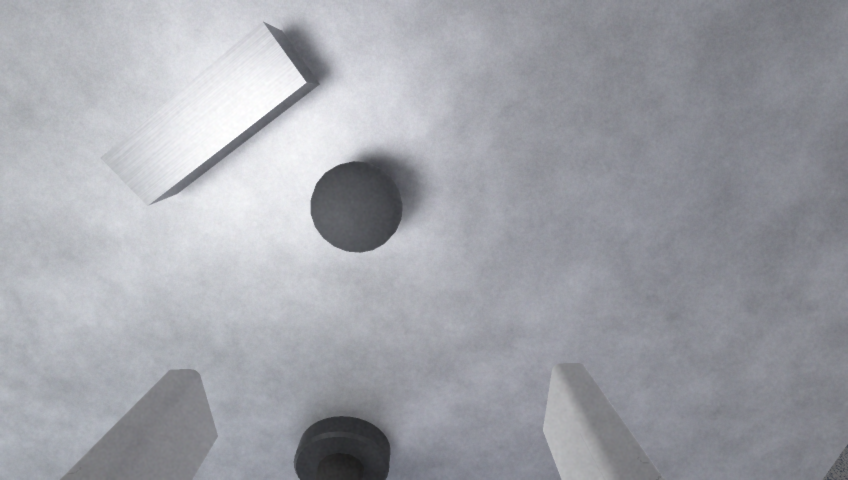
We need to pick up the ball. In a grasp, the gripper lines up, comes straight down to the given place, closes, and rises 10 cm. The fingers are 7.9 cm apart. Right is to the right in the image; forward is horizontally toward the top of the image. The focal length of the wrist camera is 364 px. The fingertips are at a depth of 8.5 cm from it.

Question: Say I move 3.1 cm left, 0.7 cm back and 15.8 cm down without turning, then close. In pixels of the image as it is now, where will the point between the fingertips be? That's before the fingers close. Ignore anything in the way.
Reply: (356, 220)

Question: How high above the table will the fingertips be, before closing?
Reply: 3.7 cm

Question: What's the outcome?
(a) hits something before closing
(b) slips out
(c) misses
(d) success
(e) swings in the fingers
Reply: d

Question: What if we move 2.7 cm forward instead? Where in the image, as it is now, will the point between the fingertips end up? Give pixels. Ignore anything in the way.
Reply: (373, 304)

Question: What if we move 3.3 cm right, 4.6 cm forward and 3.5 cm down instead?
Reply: (501, 177)

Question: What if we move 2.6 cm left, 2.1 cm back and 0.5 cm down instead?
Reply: (286, 451)

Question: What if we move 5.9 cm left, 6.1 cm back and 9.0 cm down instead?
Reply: (288, 358)

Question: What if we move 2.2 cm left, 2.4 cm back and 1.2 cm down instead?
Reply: (312, 434)

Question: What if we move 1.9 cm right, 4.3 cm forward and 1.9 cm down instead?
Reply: (457, 205)

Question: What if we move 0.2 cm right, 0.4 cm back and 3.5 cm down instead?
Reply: (396, 328)
